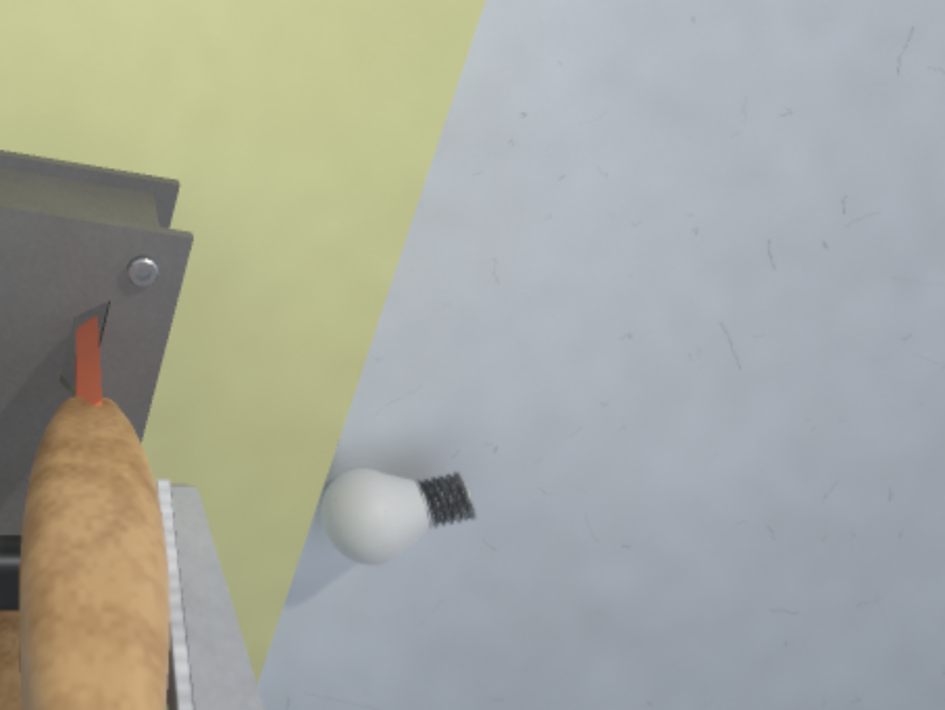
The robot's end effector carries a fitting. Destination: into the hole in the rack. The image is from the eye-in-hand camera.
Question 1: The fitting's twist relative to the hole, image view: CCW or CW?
CCW
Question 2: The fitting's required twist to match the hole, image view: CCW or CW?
CW
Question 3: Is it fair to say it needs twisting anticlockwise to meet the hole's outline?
No
